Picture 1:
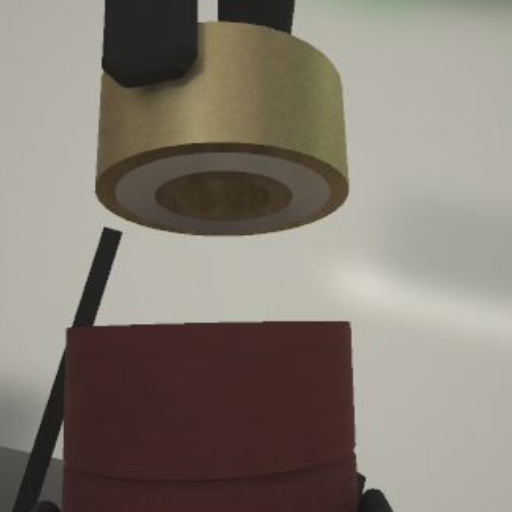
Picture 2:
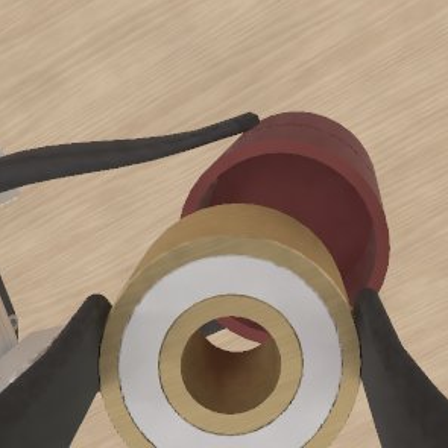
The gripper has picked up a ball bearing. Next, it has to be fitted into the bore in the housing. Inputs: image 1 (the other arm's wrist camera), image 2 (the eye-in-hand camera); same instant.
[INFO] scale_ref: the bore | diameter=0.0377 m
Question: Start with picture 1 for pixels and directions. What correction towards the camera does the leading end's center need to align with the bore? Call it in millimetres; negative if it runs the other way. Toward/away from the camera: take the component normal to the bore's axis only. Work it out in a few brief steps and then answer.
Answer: Picture 1: leading end at (224, 198), bore at (211, 325)
Picture 2: leading end at (237, 311), bore at (281, 245)
Let g be the gap along the axis, d the offset away from picture 1's camera, and s the offset to the right in picture 1
s ≈ 2.1 mm
In picture 1 it looks 18.7 mm out along the axis: 1.0 g - 0.02 d = 18.7
In picture 2 it looks -4.2 mm across the axis (right is positive): 0.79 d + 0.62 s = -4.2
Solving: g = 18.6 mm, d = -7.0 mm
Answer: -7.0
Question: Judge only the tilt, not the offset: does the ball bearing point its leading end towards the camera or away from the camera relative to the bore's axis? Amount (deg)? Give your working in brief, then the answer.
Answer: Leading end at (224, 198)
10 mm back along its center line: (223, 137)
If it were straight, that would be at (223, 134)
The difference has a component of 3.1 px away from the camera
At about 2.2 px/mm, that's 3.1 / 2.2 = 1.4 mm
Its tail end leans asin(1.4 / 10) = 8° that way, so its leading end points towards the camera
Answer: 8° towards
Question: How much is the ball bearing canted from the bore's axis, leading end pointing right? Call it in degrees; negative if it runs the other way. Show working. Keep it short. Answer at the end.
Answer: Leading end at (224, 198)
10 mm back along its center line: (223, 137)
If it were straight, that would be at (223, 134)
The difference has a component of 0.4 px right
At about 6.59 px/mm, that's 0.4 / 6.59 = 0.1 mm
Its tail end leans asin(0.1 / 10) = 1° that way, so its leading end points left
Answer: -1
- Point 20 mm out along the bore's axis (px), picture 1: (210, 200)
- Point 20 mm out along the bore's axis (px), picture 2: (269, 290)
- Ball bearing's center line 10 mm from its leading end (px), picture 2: (234, 340)
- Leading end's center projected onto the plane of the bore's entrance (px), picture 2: (254, 266)
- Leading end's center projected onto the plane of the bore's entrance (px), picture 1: (225, 324)
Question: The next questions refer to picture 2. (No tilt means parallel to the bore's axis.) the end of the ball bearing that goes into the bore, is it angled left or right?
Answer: left
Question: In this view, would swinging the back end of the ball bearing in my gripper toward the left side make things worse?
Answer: No
